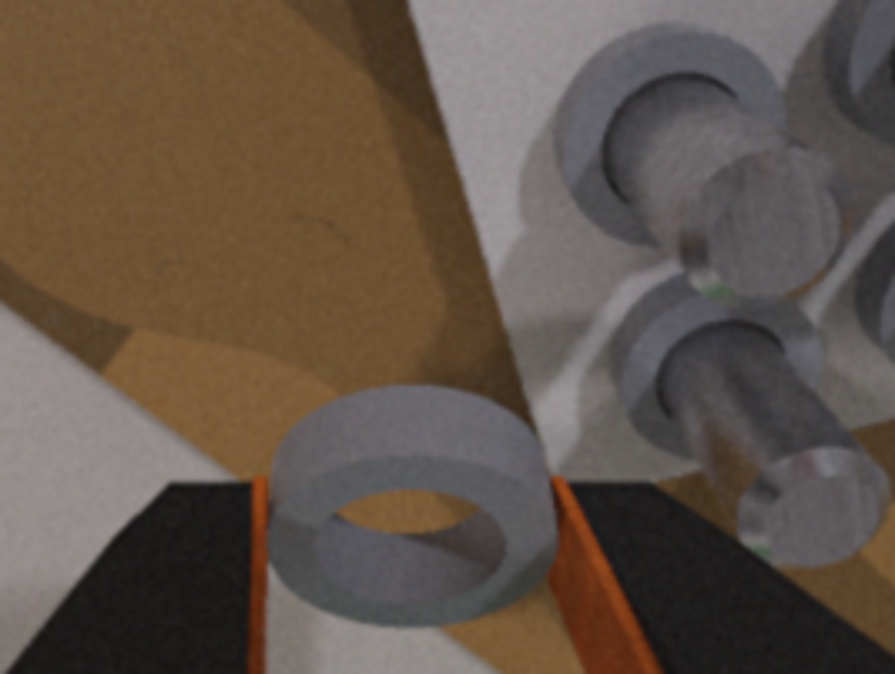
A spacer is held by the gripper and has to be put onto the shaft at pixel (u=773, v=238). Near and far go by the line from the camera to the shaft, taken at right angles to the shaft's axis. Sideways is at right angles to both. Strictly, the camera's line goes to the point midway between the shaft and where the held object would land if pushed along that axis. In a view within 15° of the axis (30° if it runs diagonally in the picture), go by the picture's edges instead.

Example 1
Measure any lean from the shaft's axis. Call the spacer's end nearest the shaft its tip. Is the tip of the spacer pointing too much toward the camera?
Yes
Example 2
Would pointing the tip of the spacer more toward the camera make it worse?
Yes
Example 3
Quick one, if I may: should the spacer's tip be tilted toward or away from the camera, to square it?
Away
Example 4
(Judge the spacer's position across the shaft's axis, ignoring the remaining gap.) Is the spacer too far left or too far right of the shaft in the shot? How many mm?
Left, 37 mm
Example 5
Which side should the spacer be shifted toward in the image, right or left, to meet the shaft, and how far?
Right, 37 mm
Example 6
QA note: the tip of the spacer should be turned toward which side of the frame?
Left
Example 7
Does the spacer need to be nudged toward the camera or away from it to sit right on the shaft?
Toward it
